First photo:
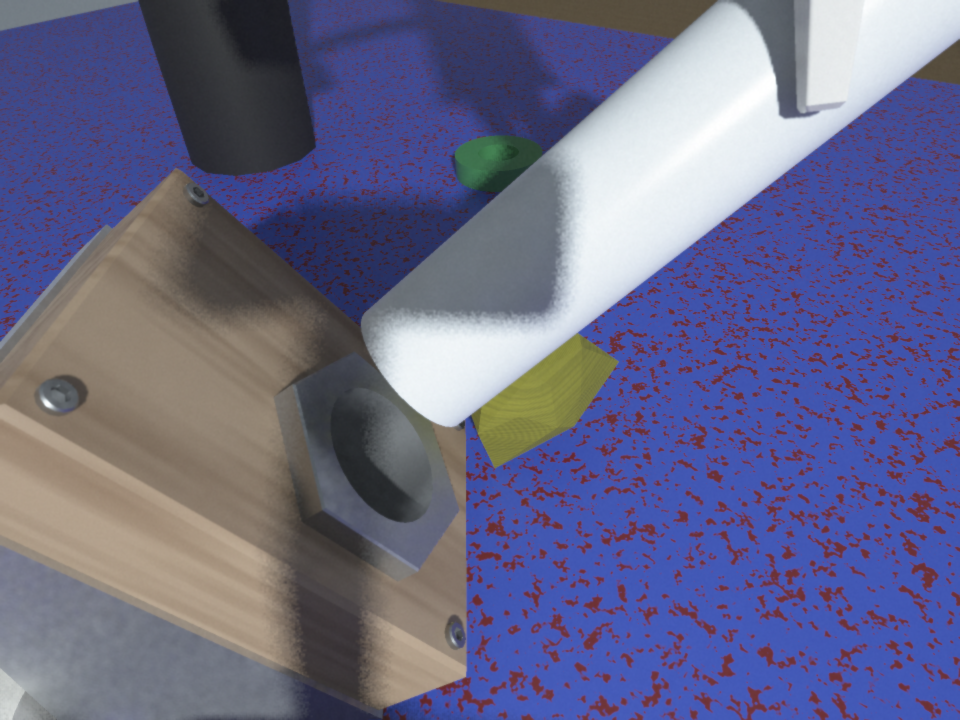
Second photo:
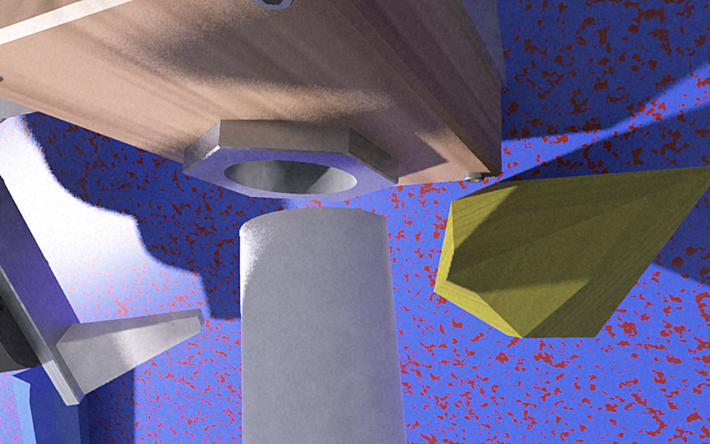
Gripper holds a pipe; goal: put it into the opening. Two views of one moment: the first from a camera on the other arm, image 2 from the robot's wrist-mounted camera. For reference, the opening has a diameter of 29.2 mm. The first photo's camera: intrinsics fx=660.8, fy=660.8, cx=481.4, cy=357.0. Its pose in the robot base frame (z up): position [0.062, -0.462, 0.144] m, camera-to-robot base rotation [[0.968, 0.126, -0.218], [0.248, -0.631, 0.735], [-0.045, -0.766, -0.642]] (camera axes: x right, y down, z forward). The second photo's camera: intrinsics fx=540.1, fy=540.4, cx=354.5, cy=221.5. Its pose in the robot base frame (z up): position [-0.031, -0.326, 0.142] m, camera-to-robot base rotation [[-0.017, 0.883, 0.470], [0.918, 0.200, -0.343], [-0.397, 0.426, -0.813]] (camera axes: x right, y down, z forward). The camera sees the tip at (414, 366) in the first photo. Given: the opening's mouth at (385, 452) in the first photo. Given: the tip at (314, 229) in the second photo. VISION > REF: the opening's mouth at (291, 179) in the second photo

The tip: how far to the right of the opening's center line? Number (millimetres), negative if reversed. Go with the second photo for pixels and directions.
5

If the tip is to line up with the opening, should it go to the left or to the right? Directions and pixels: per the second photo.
Left

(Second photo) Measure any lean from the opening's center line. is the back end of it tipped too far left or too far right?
right

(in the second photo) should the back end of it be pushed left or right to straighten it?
left

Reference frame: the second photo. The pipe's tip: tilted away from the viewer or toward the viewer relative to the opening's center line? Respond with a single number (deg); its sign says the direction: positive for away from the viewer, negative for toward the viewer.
7

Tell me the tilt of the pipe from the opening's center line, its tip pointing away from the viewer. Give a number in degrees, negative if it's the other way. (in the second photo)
7

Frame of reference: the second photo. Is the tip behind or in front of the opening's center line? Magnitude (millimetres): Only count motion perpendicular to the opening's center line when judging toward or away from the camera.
12 mm in front

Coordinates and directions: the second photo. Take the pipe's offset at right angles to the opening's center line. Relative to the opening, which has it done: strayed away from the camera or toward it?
toward
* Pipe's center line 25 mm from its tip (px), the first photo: (510, 287)
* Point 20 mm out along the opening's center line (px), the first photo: (463, 407)
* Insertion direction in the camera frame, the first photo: [-0.79, 0.48, 0.38]
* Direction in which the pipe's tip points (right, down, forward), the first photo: [-0.75, 0.60, 0.29]
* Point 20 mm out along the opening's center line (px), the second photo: (285, 269)
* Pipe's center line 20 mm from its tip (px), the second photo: (319, 332)
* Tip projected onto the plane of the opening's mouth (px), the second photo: (317, 166)
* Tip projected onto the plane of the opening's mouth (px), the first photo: (367, 396)

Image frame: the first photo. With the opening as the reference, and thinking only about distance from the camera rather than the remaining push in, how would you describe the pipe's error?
Further from the camera than the target

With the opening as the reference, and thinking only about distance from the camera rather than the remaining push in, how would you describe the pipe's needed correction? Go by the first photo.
Closer to the camera
